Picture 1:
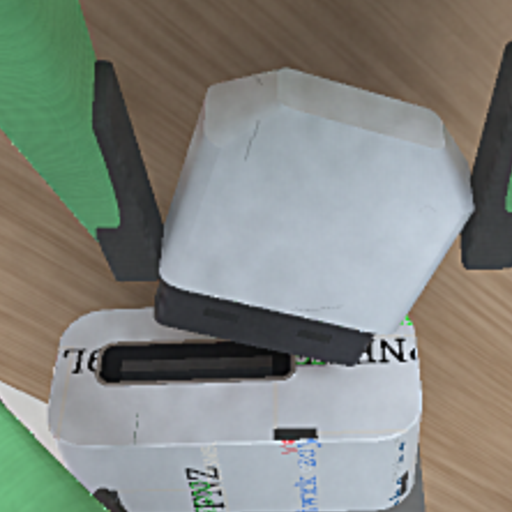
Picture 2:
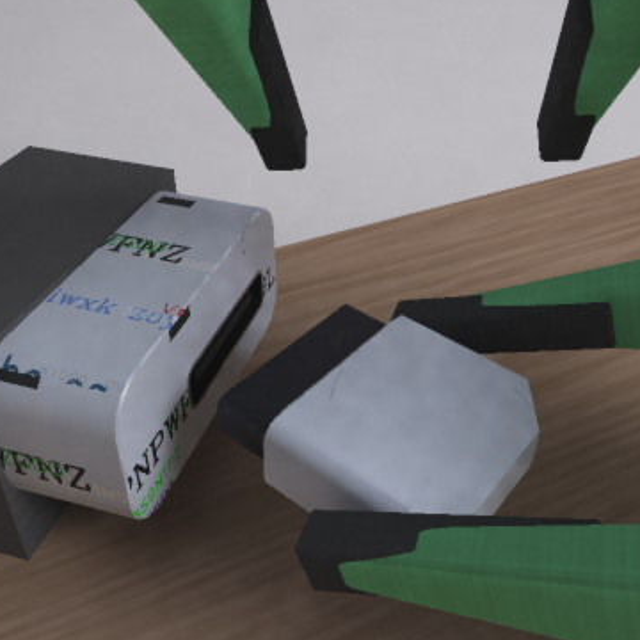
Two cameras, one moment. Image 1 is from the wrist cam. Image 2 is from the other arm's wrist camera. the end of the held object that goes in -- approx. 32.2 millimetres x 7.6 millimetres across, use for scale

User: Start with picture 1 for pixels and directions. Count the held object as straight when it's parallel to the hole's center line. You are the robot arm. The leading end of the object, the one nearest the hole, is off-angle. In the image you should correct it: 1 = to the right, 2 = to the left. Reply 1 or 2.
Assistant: 1

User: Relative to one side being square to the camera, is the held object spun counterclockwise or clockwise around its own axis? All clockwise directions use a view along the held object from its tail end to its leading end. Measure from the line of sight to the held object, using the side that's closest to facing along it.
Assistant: Counterclockwise

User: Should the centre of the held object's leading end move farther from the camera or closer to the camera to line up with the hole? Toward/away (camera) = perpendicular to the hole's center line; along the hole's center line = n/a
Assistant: Farther
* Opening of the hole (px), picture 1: [195, 361]
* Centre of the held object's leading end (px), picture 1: [257, 328]
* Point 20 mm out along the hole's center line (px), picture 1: [179, 279]
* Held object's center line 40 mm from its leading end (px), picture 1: [359, 114]
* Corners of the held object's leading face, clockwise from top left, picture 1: [155, 287], [355, 332], [358, 370], [151, 324]
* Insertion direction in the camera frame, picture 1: [0.08, 0.59, 0.80]
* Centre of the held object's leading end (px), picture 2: [287, 362]
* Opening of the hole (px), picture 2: [229, 334]
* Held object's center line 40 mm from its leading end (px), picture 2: [497, 486]
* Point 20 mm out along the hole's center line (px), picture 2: [330, 355]
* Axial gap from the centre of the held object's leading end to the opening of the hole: 16 mm
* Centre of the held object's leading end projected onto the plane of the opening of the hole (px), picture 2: [198, 343]
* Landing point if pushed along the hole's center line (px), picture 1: [264, 393]

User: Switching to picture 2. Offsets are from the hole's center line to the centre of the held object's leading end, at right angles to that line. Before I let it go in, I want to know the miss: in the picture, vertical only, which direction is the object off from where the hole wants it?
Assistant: Down
